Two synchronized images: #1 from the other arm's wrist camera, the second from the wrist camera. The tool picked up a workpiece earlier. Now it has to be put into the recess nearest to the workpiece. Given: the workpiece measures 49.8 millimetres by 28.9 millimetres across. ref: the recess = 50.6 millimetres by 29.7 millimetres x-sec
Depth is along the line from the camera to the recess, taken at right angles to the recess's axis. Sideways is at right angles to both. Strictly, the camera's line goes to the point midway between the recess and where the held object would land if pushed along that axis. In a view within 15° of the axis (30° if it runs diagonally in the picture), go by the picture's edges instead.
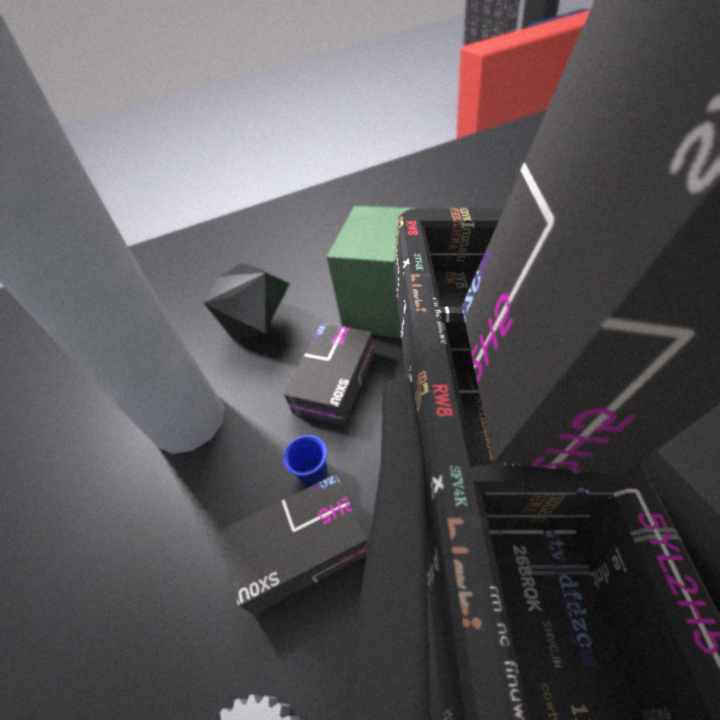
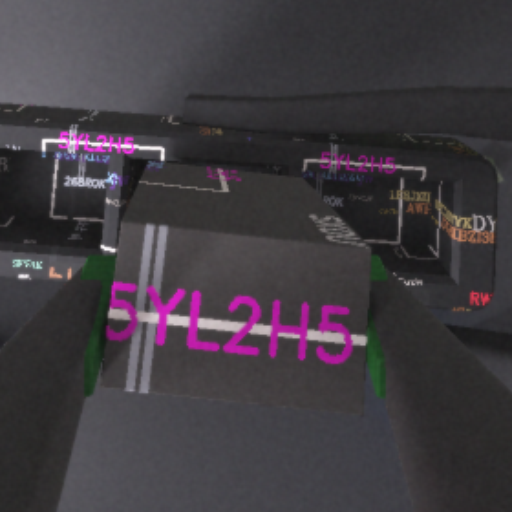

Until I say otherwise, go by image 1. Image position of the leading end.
(530, 379)
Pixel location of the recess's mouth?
(513, 378)
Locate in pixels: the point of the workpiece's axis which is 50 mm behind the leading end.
(667, 188)
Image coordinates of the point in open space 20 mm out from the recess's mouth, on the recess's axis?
(536, 323)
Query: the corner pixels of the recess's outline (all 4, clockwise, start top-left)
(445, 317), (540, 317), (604, 461), (477, 461)
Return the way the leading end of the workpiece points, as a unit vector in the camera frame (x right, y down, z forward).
[-0.14, 0.65, 0.74]
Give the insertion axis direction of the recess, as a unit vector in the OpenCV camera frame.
[0.00, 0.67, 0.74]
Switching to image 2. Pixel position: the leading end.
(220, 217)
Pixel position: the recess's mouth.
(202, 212)
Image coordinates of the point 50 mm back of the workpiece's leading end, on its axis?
(229, 262)
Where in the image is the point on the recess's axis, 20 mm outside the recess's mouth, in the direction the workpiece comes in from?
(201, 236)
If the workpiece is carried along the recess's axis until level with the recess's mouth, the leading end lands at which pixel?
(220, 210)
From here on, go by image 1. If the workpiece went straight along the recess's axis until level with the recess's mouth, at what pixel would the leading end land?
(522, 395)
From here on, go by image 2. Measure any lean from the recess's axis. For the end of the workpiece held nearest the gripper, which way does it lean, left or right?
right
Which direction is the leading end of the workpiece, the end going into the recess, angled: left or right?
left
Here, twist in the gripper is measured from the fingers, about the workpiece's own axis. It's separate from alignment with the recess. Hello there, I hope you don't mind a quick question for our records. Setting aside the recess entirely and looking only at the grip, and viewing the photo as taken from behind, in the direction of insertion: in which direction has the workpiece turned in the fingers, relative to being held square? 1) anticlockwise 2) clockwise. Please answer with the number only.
2
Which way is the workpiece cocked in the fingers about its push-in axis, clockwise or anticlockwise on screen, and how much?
clockwise, 6°
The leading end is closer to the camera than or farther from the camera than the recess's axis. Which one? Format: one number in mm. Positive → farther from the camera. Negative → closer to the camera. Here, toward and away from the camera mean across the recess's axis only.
-0.6
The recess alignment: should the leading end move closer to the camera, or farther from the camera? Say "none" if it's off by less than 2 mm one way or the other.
none
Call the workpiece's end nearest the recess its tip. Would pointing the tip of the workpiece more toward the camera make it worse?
No
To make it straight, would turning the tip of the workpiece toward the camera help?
Yes
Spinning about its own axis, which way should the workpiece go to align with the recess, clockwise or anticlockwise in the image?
It should go anticlockwise.
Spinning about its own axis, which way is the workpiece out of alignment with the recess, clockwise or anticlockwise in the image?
It's out clockwise.
